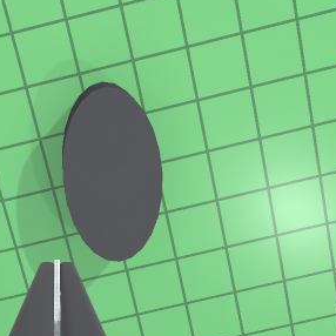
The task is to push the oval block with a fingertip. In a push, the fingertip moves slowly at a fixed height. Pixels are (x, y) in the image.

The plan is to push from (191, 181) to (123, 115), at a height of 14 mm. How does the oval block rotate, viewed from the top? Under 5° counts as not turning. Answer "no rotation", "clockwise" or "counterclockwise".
counterclockwise
